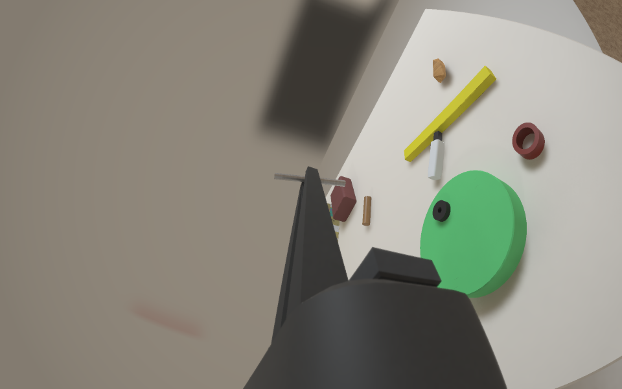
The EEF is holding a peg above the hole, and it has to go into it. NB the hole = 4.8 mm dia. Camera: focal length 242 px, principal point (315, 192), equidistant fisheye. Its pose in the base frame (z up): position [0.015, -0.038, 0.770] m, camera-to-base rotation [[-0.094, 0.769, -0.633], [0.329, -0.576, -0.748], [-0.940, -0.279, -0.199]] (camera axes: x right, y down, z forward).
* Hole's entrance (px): (439, 210)
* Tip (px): (344, 183)
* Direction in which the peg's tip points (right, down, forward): [0.99, 0.10, 0.10]
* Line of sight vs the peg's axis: 78°
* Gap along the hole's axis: 87 mm
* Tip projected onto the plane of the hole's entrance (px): (438, 214)
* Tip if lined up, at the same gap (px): (346, 178)
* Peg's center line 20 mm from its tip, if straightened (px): (317, 175)

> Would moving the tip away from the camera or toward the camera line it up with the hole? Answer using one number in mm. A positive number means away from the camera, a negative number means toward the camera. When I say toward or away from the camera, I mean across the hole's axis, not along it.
1

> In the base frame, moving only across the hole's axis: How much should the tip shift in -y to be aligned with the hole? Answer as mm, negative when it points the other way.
-2

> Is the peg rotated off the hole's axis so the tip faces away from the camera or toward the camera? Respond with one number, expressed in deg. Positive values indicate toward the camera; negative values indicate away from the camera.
5

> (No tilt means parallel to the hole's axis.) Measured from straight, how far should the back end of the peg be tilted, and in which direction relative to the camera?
5°, toward the camera

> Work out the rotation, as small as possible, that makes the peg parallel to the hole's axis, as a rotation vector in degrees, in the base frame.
[-11, -4, 0]

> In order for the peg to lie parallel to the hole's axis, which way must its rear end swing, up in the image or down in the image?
Up

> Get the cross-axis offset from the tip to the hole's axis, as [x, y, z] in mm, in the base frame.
[-2.9, 2.1, 0.0]
